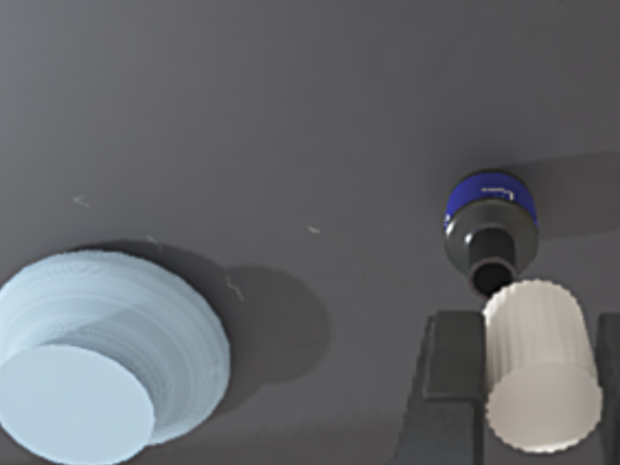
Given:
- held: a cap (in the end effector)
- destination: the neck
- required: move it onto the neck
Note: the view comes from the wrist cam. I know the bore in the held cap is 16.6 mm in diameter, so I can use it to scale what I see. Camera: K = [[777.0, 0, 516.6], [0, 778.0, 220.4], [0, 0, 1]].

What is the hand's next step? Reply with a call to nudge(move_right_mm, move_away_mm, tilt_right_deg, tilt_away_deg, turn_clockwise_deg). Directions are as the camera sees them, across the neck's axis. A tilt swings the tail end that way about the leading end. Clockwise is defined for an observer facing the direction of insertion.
nudge(-9.1, 23.6, -2, -1, 0)
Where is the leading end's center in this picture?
(531,323)
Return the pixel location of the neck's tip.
(492,279)
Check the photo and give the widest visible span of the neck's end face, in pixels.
50 px
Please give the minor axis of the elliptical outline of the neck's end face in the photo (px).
43 px
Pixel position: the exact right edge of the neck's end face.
(517,278)
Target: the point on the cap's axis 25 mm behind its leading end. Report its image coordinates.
(543,398)
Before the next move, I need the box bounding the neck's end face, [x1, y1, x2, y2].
[467, 258, 517, 300]
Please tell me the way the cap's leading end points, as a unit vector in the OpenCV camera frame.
[-0.07, -0.46, 0.89]
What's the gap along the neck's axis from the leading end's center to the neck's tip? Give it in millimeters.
58 mm
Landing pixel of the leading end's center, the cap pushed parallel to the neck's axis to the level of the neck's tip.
(519,207)
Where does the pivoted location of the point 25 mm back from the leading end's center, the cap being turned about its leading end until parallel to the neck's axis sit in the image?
(539,397)
